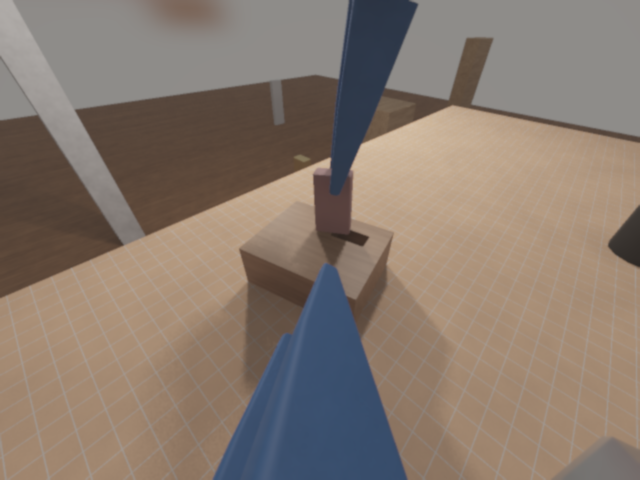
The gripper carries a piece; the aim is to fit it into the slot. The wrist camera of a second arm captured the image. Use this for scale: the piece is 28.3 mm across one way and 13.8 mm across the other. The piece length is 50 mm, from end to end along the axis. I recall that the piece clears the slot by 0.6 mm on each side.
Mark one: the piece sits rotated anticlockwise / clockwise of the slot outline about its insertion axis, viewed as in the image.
anticlockwise
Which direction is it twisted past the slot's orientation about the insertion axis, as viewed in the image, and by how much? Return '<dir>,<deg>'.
counterclockwise,16
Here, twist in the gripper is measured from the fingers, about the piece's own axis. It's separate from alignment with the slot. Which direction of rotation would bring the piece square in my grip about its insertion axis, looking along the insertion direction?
Counterclockwise
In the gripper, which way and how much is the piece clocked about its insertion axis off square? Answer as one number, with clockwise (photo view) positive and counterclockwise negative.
13°
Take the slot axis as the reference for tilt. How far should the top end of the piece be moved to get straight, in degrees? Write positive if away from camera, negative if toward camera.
-4°
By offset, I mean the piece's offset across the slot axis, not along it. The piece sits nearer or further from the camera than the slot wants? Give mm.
Further, 7.5 mm.
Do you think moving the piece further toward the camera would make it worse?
No
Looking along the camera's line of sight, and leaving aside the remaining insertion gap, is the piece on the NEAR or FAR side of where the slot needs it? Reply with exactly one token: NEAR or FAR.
FAR
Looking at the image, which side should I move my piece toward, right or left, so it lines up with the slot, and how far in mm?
Right, 14.3 mm
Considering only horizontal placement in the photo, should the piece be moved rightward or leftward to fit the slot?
It should be moved rightward.
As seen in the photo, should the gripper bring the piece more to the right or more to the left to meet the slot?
It should bring it more to the right.
